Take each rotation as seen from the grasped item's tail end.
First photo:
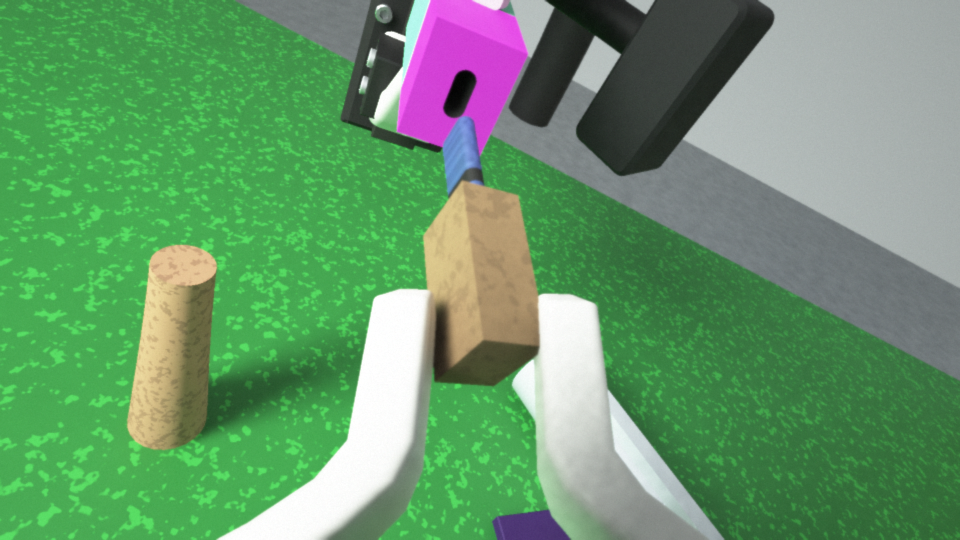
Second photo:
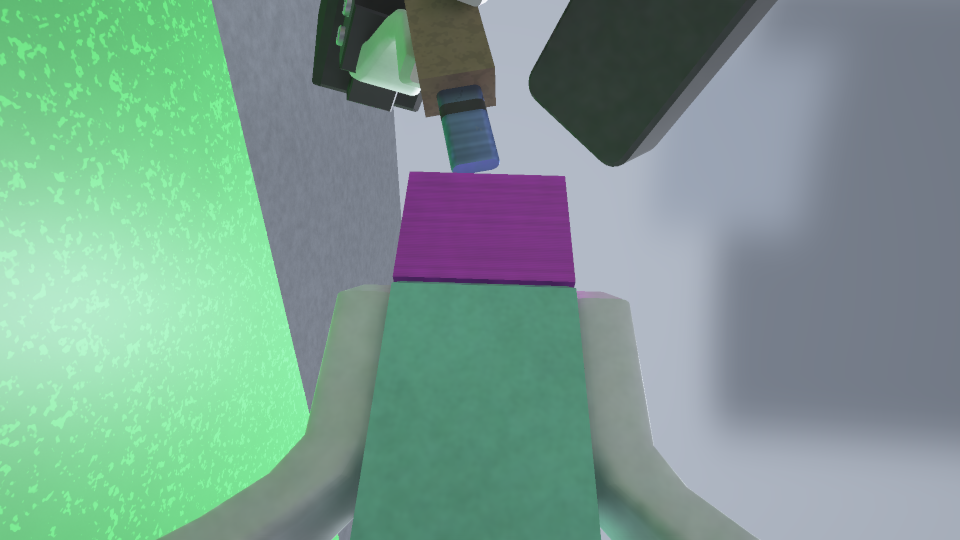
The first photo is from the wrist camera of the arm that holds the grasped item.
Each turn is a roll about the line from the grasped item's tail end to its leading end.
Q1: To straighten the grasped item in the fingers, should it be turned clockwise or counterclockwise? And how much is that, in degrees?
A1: counterclockwise, 28°

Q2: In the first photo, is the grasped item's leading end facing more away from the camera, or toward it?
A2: away

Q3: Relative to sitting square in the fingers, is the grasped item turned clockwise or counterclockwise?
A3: clockwise
